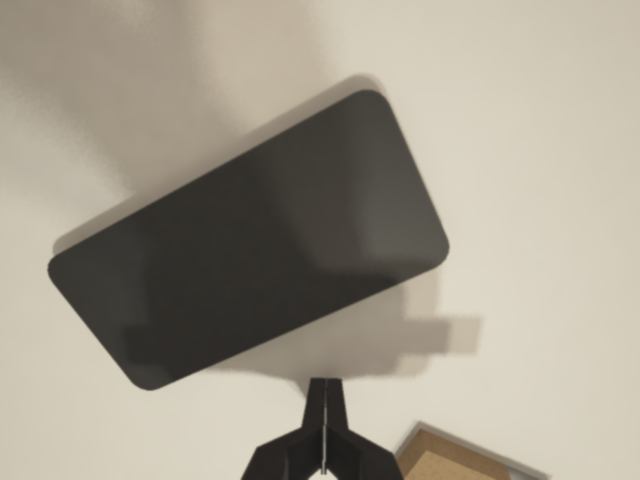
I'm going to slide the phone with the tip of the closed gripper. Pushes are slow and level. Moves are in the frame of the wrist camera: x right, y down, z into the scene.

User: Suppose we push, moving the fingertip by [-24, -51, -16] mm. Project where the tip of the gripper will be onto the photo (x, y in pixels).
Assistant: [264, 284]

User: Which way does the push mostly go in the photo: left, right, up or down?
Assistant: up

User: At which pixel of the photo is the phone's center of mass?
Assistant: [245, 257]

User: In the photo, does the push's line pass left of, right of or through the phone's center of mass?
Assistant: Through it

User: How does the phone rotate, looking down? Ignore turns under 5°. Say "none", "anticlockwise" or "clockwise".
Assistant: none

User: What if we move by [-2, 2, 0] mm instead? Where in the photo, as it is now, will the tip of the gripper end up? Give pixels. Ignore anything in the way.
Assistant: [321, 402]

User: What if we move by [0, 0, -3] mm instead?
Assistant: [325, 400]

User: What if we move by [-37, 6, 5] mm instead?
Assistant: [243, 406]

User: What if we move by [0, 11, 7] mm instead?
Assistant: [325, 415]

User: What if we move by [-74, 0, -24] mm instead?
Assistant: [125, 423]

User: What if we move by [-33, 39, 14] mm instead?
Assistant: [255, 467]

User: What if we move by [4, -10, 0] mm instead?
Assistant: [335, 374]
